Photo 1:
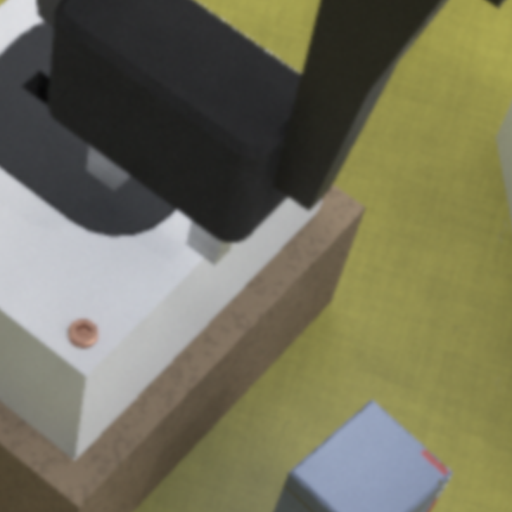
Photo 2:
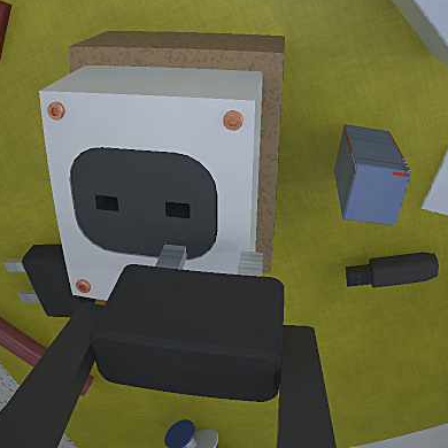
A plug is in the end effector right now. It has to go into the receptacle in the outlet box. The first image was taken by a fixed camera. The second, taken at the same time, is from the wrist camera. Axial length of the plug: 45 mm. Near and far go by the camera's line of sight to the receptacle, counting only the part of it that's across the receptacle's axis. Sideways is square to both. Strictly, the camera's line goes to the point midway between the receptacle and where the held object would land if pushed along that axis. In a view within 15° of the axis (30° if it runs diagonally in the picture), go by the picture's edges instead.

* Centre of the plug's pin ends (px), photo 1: [157, 211]
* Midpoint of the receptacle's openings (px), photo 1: [92, 123]
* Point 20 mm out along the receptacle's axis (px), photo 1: [100, 54]
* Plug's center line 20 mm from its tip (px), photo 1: [169, 144]
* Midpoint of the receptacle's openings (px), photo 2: [141, 206]
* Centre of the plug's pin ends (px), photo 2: [213, 253]
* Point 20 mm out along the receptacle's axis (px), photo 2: [119, 244]
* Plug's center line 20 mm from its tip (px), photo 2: [201, 298]
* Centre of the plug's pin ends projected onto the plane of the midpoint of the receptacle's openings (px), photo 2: [216, 241]
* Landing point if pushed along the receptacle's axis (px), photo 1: [153, 230]

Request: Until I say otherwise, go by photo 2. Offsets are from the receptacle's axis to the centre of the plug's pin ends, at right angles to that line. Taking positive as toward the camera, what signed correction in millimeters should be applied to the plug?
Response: +1 mm

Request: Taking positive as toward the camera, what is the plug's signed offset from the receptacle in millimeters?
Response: -1 mm

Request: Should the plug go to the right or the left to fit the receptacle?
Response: It should go to the left.

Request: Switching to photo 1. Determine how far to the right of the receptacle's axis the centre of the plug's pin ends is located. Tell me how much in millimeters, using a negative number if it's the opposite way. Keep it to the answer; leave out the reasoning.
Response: +13

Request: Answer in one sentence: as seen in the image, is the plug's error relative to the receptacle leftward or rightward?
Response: Its error is rightward.
